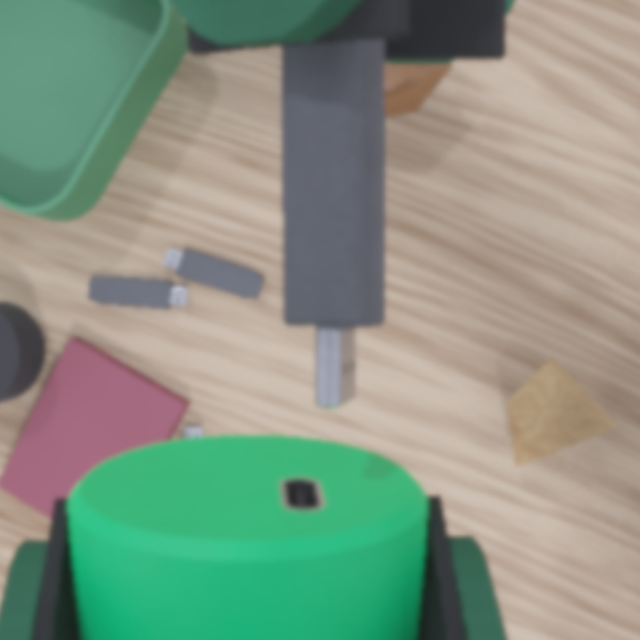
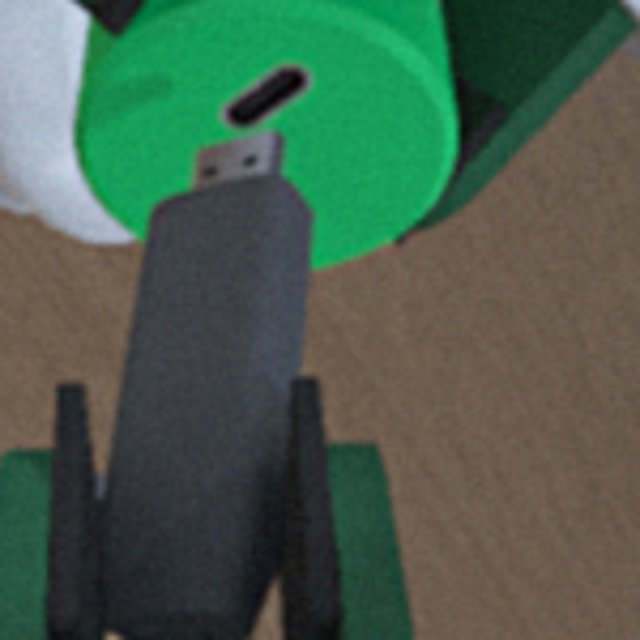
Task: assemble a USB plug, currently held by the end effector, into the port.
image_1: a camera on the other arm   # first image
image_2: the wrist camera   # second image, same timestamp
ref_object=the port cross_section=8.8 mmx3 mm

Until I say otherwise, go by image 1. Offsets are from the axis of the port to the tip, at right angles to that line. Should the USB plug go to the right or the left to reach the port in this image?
The left
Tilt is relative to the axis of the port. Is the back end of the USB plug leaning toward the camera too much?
No
